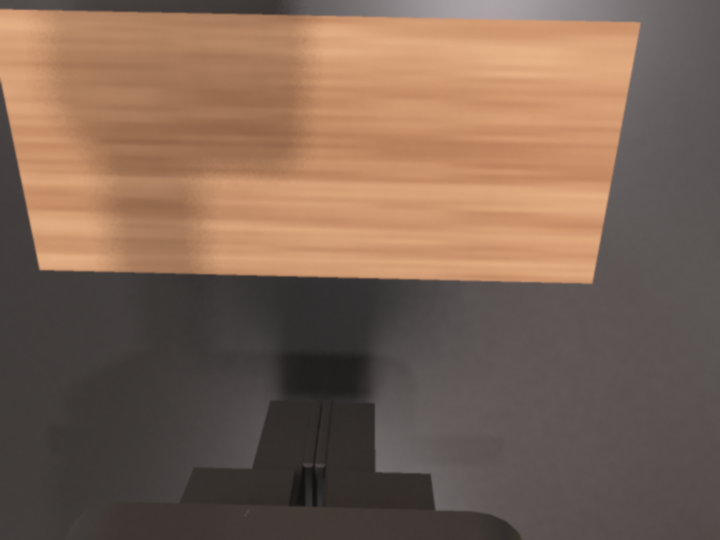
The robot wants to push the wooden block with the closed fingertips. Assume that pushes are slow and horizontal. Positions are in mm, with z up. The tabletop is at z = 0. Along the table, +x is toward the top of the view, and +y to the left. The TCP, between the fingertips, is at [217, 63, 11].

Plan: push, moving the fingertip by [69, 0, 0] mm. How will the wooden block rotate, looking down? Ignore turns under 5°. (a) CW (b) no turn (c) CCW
b

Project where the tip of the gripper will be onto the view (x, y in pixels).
[317, 166]

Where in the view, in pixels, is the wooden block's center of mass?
[319, 142]

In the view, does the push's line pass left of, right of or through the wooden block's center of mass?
Through it

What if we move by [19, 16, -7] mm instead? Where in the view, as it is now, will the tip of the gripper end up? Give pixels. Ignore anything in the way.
[261, 354]

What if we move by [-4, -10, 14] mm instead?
[363, 488]
